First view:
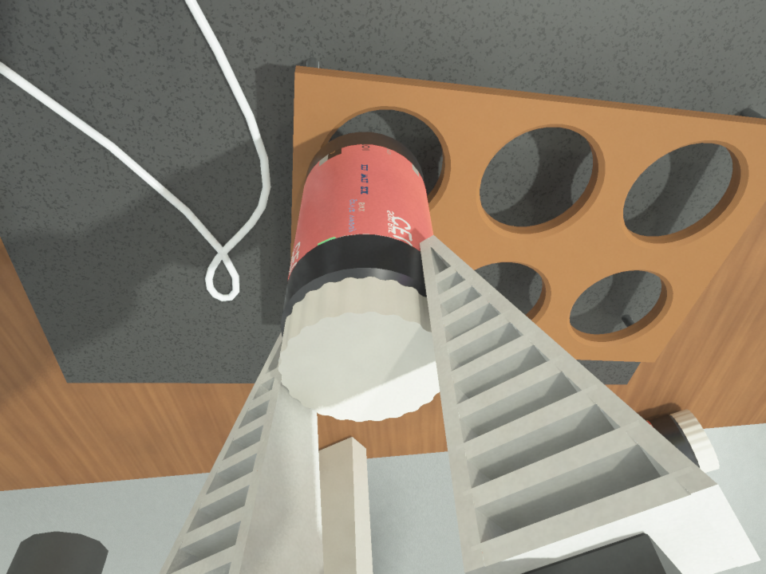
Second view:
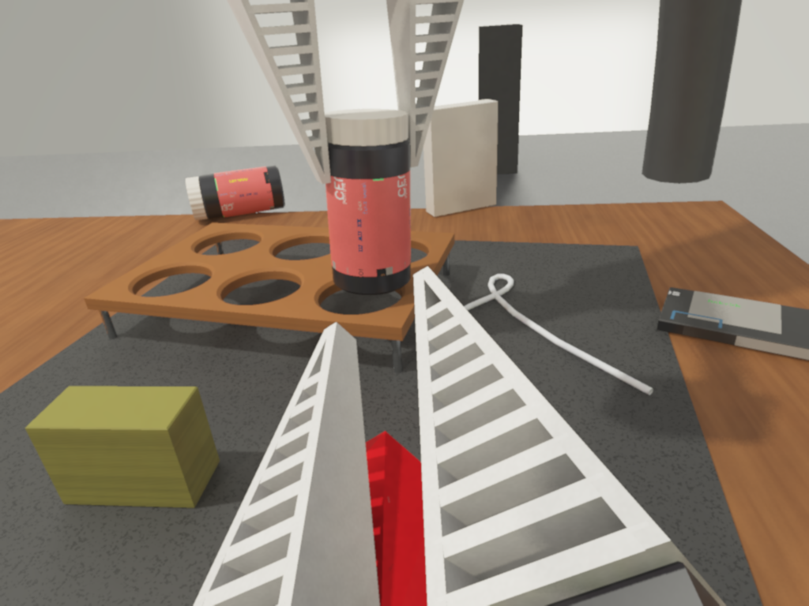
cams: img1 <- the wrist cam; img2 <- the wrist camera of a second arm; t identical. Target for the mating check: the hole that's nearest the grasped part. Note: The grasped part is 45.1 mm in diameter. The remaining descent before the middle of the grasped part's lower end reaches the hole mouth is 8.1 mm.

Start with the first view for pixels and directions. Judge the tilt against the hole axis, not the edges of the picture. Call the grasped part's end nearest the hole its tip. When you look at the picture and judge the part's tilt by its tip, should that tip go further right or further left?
The tip should go further left.
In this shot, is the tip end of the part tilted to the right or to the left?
It's tilted to the right.
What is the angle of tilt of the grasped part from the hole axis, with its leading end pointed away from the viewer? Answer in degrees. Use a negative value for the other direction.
-1.5
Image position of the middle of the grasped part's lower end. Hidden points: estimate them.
(364, 185)
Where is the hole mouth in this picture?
(383, 173)
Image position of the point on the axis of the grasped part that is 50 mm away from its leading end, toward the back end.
(364, 267)
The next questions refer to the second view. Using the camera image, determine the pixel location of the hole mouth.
(359, 292)
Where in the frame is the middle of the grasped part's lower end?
(372, 279)
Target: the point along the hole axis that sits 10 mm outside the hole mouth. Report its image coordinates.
(358, 277)
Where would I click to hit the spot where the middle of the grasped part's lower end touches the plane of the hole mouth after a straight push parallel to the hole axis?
(373, 292)
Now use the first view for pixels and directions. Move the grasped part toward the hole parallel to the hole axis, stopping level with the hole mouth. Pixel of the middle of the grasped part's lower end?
(363, 175)
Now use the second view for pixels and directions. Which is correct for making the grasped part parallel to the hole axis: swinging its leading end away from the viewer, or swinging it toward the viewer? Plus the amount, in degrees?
Away, 1.0°
